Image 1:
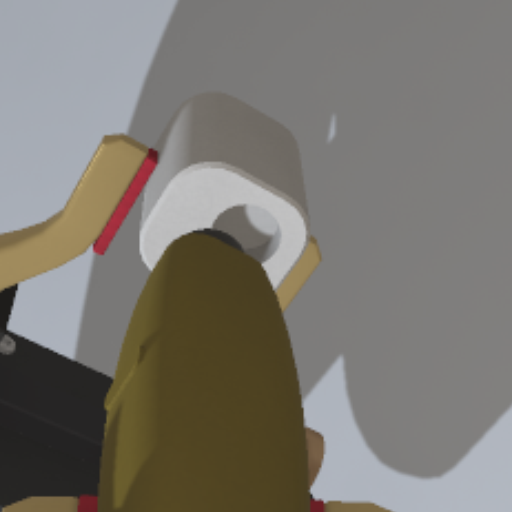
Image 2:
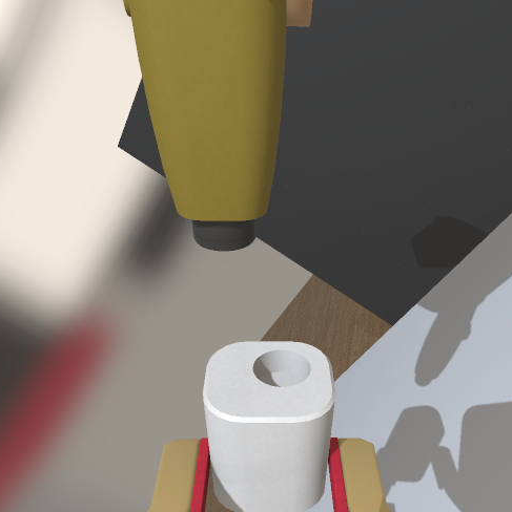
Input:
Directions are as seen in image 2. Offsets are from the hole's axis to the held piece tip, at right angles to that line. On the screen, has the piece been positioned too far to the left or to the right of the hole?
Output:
It has been positioned too far to the left.

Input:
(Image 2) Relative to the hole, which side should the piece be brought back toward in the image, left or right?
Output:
Right

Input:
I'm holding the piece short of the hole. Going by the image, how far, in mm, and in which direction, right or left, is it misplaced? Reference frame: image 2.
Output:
10.0 mm, left

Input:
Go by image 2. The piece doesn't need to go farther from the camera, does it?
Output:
No, it doesn't.

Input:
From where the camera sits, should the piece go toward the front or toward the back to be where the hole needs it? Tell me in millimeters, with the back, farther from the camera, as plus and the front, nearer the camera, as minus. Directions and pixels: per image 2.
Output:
-5.9 mm
